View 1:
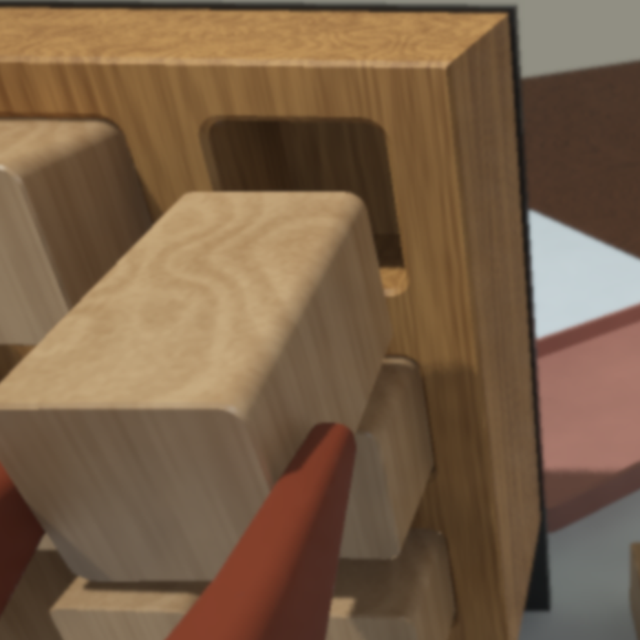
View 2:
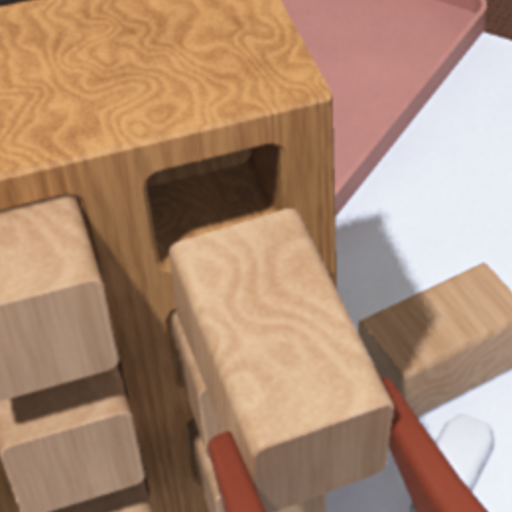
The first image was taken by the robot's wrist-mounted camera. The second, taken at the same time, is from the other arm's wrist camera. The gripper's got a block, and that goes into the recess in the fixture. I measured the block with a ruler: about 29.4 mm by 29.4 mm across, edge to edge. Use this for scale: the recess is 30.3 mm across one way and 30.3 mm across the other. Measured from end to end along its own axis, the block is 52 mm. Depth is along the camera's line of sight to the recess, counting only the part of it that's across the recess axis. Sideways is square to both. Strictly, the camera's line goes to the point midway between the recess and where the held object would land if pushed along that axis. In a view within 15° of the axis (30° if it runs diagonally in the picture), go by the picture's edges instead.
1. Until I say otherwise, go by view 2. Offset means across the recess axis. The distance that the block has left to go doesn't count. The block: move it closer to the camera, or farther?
Closer
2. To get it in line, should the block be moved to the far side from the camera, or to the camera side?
To the camera side, 7 mm.
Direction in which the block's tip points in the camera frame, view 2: [-0.40, -0.72, 0.56]
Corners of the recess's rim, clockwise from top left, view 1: (200, 121), (381, 124), (406, 291), (244, 288)
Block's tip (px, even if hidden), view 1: (293, 272)
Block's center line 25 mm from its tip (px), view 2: (275, 353)
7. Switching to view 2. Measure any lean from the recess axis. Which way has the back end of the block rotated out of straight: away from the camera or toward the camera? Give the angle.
Away from the camera, 7°
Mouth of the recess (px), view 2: (219, 209)
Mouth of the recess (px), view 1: (308, 211)
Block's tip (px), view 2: (235, 263)
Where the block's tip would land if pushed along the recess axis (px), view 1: (316, 247)
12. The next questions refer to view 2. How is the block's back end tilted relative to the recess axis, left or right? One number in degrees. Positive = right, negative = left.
1
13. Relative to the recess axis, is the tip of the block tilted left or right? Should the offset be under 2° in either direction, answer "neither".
neither
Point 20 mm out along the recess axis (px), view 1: (260, 255)
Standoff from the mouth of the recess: 11 mm
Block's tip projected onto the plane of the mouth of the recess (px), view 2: (222, 230)
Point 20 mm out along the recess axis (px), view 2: (245, 271)
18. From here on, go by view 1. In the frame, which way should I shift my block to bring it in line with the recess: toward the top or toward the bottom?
top
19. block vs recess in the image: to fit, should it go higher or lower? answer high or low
high
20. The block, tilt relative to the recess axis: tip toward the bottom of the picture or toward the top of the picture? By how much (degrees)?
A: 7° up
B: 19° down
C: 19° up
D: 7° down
A
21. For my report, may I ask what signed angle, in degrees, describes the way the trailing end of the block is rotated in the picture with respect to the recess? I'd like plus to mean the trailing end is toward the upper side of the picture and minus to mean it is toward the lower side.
-7°
